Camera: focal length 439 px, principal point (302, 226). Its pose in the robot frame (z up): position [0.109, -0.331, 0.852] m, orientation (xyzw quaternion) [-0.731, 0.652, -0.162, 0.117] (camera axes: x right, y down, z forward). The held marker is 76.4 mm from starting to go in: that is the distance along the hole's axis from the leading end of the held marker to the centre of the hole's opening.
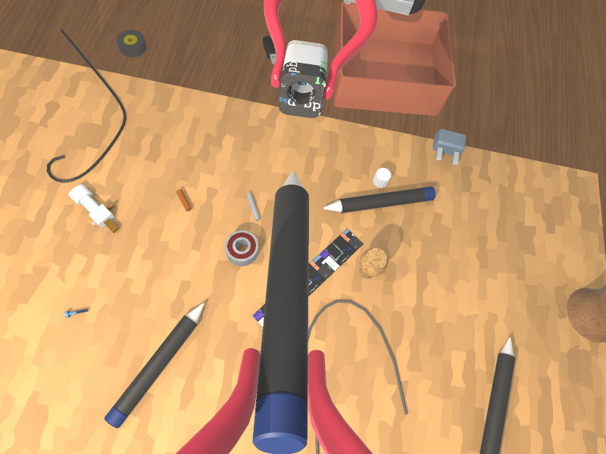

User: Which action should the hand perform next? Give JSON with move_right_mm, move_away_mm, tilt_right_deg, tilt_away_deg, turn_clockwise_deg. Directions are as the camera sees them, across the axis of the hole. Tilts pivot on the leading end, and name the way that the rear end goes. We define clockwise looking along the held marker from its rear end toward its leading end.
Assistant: {"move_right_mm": -0.8, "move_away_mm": 6.7, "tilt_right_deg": -2, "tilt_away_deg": 9, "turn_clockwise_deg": 0}
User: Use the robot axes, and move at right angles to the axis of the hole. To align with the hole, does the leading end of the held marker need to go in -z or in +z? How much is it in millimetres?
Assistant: 6 mm -z
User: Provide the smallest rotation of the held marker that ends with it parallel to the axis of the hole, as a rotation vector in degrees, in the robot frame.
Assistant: [-1, -9, -2]
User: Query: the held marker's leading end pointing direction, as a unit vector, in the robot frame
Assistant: [0.92, 0.04, -0.38]
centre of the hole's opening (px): (301, 94)
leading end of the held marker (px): (293, 172)
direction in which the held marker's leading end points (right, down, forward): [0.02, -0.71, 0.71]
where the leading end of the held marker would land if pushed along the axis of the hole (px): (303, 86)
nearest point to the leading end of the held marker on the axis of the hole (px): (290, 180)
